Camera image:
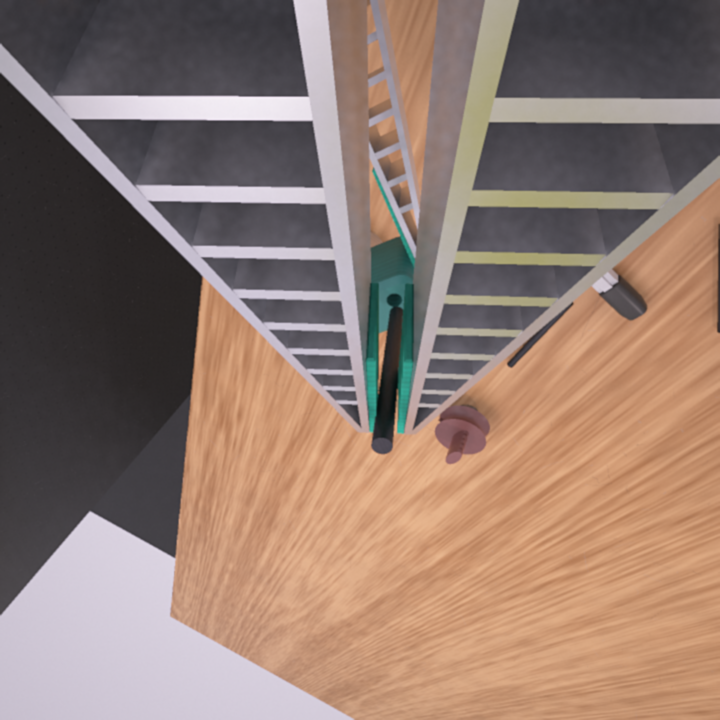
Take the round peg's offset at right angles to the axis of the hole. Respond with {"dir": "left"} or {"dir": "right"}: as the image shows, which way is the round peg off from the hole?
{"dir": "right"}
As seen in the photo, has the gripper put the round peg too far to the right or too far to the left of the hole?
It has put it too far to the right.
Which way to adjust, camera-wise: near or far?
Near.
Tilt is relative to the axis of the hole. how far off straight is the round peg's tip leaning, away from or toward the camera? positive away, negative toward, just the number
+5.7°
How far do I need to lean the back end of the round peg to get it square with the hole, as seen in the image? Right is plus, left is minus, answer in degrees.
2.6°
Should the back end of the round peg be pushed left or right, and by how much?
Right, 2.6°
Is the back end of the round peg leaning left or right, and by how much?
Left, 2.6°
